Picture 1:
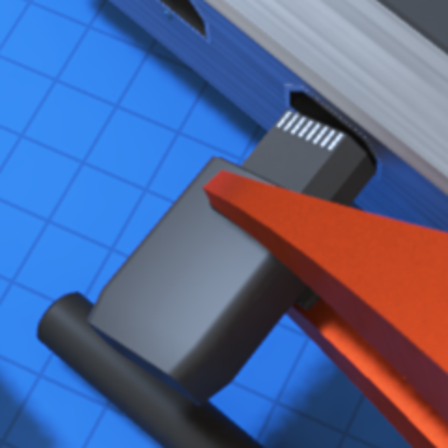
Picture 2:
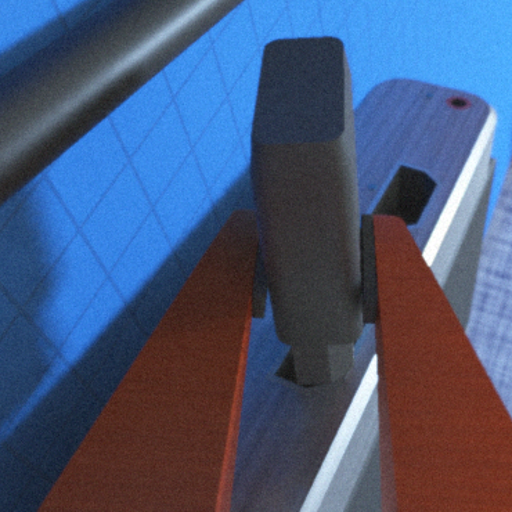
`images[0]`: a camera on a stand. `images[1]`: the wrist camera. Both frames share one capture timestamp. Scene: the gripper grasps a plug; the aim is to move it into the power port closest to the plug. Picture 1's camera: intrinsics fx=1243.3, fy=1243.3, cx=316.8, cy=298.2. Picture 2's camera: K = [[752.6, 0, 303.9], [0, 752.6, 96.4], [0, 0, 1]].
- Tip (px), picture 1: (325,136)
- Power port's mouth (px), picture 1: (333,128)
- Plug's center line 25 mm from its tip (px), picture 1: (239,244)
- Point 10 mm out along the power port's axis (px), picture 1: (294,165)
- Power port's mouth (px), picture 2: (327,339)
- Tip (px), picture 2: (326,331)
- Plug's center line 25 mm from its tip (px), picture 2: (315,227)
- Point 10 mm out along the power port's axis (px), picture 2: (328,297)
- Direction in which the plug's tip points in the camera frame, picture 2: [0.08, 0.81, 0.58]
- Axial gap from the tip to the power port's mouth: 2 mm
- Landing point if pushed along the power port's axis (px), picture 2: (326,339)
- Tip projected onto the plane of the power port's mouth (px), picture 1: (333,128)

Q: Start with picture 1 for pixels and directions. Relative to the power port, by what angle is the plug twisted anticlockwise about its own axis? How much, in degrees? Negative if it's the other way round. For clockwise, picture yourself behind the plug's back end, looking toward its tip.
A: 23

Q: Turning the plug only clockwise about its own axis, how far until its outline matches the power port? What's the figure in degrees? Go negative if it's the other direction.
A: 23

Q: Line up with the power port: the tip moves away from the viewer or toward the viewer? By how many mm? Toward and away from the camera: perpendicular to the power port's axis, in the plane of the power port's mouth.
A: 0 mm

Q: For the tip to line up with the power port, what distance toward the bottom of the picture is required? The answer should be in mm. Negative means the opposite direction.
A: 0

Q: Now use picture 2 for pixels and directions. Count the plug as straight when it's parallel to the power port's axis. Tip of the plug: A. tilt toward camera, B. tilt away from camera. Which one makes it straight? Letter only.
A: A
